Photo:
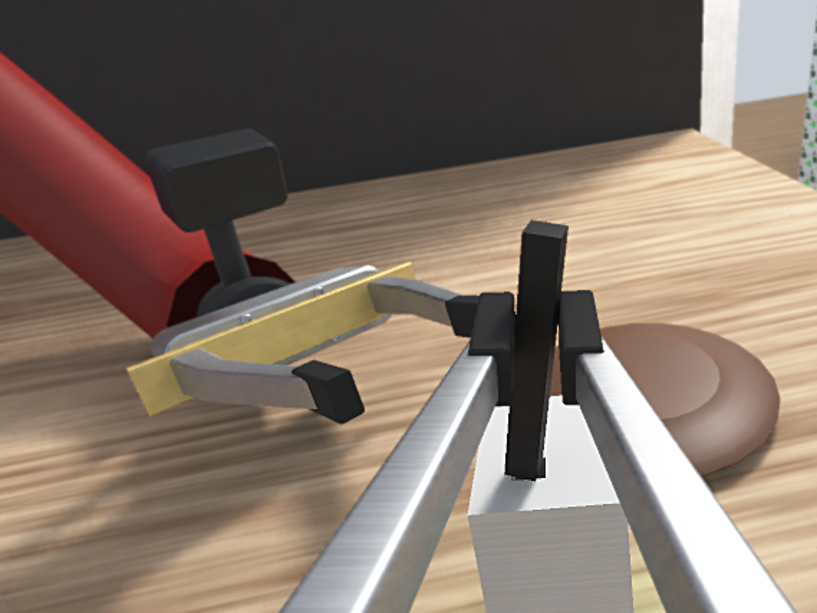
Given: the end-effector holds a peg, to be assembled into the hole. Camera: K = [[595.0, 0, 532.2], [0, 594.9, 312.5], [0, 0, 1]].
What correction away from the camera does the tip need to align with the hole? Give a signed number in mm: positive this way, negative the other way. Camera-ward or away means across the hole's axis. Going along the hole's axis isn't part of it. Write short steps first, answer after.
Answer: Tip at (523, 467), hole at (528, 468)
Gap along the axis ≈ 1.2 mm
Pushed straight in, it lands at (524, 470)
Its miss has a component of 1.6 px toward the camera
Scale that way ≈ 2.35 px/mm
Offset = 1.6 / 2.35 = 0.7 mm
So: 0.7
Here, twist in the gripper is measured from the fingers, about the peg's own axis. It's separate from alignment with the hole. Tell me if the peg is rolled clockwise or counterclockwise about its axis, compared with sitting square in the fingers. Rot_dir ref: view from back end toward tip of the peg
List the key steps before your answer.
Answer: Across its tip, its midline runs from (508, 463) to (539, 470)
Square in the fingers, that would run from (507, 466) to (539, 468)
So it's rolled about 13° clockwise
So: Clockwise
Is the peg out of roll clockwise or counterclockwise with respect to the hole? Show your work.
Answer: Across its tip, its midline runs from (508, 463) to (539, 470)
Matched to the hole, that would run from (507, 466) to (539, 468)
So it's rolled about 13° clockwise
So: Clockwise
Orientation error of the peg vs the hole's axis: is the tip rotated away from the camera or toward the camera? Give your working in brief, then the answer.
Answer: If it were straight, the peg would be seen about 54° from end-on
It's seen about 48° from end-on
Its back end leans 54 - 48 = 6° toward the camera, so its tip points away from the camera
So: Away
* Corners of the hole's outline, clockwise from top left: (512, 459), (545, 457), (545, 478), (511, 480)
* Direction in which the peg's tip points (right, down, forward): [-0.08, 0.88, 0.47]
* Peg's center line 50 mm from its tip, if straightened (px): (498, 287)
